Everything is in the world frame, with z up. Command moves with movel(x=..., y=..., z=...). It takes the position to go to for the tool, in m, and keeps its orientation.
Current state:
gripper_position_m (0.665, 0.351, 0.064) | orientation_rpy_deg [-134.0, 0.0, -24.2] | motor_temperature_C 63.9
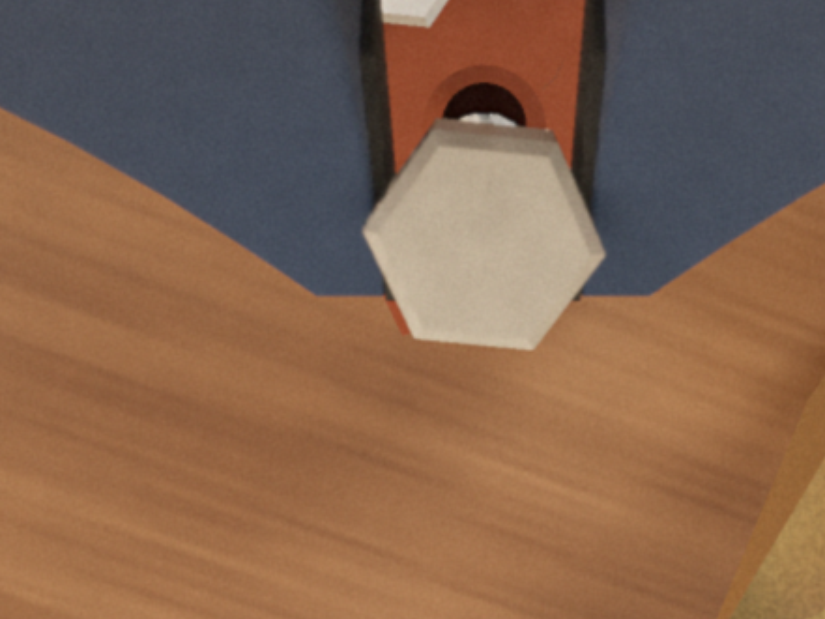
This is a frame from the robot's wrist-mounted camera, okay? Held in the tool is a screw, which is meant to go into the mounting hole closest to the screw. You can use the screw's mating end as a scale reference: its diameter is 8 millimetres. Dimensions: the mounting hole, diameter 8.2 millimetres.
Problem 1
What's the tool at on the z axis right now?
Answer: 0.064 m
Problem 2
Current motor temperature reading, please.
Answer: 63.9 C
